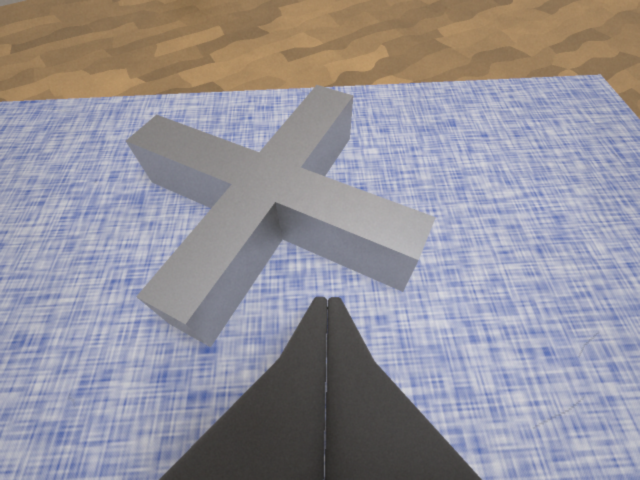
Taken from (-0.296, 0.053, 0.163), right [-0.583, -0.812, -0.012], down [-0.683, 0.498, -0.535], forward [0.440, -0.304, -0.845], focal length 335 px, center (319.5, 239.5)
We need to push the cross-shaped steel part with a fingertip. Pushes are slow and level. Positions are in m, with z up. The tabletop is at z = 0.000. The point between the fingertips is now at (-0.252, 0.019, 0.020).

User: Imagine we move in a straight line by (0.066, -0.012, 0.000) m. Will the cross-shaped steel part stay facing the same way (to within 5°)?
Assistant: Yes
